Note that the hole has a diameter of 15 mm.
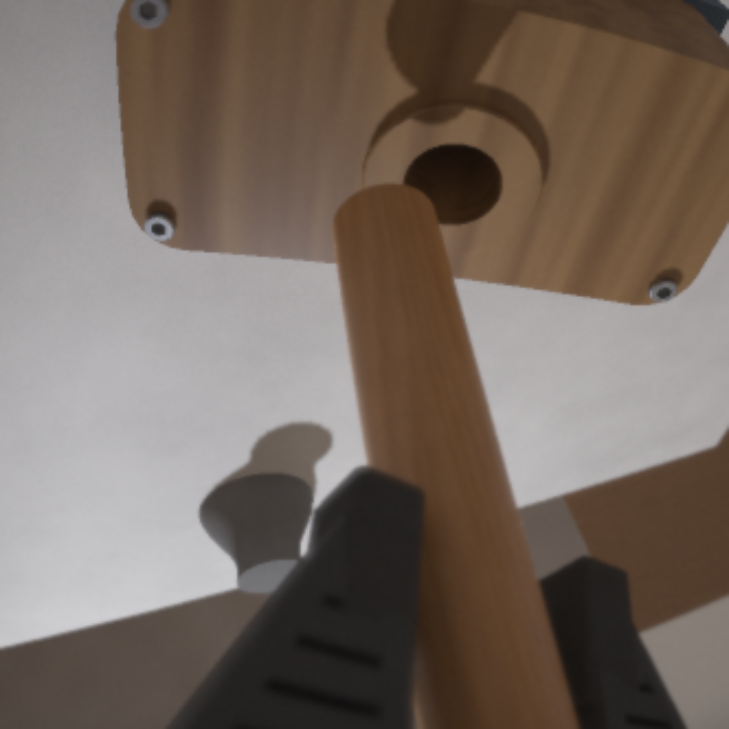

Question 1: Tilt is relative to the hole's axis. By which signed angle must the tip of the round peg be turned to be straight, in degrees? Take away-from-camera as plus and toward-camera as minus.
+7°

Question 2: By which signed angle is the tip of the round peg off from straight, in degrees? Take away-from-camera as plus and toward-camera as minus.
-7°

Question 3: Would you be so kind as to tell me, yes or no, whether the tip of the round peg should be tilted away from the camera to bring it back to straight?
Yes

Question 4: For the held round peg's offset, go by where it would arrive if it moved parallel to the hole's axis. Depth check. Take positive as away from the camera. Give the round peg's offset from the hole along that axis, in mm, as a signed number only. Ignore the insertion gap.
-1

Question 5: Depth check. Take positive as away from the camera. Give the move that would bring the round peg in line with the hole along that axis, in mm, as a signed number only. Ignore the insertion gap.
+1

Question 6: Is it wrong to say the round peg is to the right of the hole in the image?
Yes

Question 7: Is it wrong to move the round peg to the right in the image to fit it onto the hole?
No

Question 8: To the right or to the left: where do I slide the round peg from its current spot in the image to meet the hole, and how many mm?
To the right, 10 mm

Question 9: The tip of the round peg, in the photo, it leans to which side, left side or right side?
left
